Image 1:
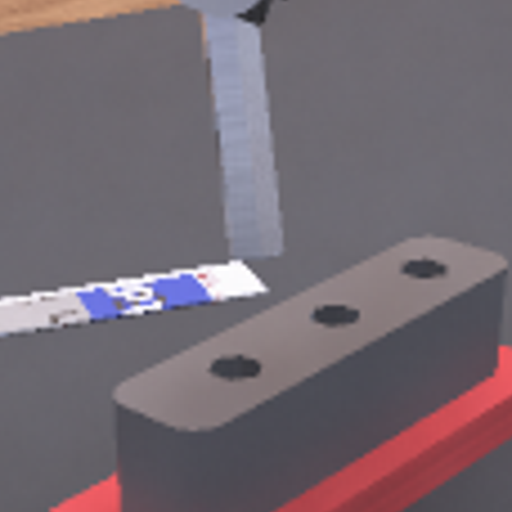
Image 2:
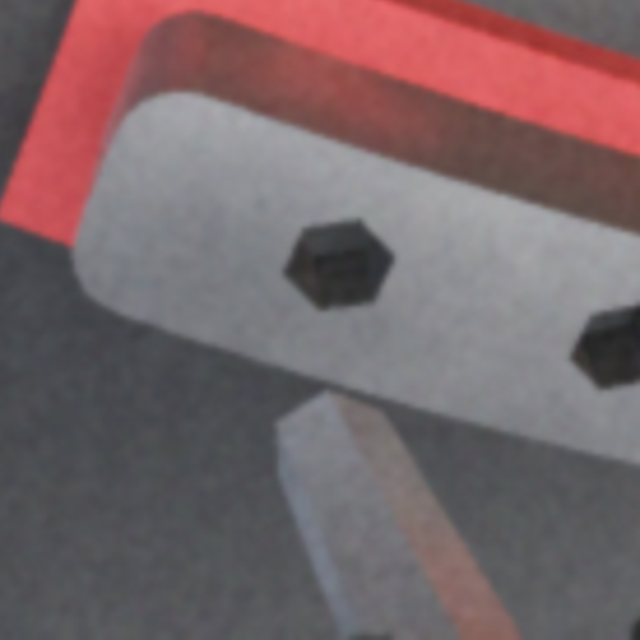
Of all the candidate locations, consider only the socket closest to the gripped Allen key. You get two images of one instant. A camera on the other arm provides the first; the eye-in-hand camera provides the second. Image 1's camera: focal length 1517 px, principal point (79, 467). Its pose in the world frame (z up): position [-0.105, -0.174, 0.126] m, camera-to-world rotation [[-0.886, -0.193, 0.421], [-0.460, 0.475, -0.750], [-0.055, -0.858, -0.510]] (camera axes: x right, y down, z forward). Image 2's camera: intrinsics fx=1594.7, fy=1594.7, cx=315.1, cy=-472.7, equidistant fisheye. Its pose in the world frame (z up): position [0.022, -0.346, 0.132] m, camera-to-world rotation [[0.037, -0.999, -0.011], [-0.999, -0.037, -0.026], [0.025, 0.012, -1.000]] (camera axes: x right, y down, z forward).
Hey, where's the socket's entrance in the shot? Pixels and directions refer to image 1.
(235, 367)
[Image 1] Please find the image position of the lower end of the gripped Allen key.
(257, 256)
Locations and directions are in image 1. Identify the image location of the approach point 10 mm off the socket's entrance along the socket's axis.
(235, 303)
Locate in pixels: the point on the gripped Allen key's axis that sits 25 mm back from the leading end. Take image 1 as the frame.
(234, 66)
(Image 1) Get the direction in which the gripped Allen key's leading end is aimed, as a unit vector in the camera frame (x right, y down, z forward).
[0.15, 0.94, 0.32]
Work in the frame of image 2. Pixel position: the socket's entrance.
(339, 265)
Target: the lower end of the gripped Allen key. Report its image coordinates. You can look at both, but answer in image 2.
(329, 441)
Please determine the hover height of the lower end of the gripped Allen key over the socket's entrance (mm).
18.0 mm
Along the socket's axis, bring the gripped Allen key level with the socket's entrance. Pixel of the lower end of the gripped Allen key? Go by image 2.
(321, 308)
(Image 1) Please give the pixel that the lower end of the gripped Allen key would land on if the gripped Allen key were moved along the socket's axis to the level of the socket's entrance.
(256, 375)
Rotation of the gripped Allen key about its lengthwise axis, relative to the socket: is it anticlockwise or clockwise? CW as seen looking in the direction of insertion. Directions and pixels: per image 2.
anticlockwise
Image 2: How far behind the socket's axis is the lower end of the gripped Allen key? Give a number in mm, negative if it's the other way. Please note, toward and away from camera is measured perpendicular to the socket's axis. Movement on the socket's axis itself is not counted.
3.5
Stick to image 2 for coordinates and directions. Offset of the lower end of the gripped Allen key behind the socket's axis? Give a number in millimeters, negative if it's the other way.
3.5
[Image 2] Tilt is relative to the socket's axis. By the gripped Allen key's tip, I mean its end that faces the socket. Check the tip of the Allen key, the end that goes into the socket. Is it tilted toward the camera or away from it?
Away from it
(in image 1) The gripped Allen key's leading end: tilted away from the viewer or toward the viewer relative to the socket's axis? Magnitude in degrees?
toward, 11°
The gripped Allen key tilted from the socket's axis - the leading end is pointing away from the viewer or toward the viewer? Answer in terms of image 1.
toward
